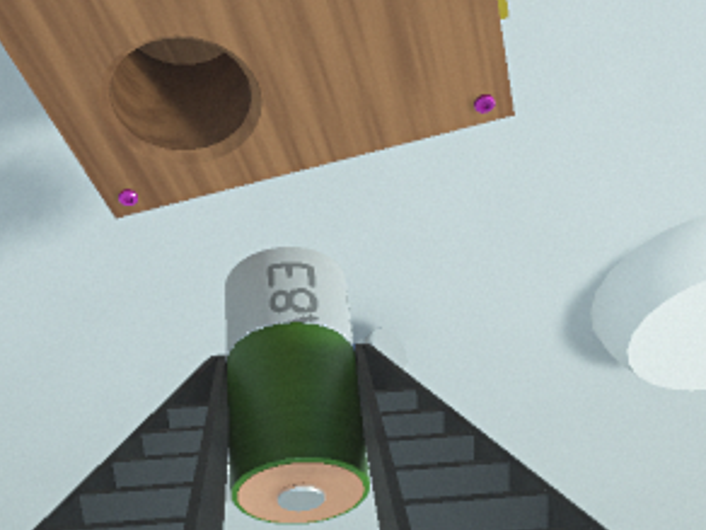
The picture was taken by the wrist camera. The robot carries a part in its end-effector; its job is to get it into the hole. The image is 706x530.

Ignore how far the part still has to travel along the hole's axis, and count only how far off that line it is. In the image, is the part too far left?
No

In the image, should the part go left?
Yes

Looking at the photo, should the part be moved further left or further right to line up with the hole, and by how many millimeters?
Further left, 19.9 mm

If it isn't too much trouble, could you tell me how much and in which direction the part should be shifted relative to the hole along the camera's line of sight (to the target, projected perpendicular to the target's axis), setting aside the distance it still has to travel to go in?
36.6 mm toward the camera
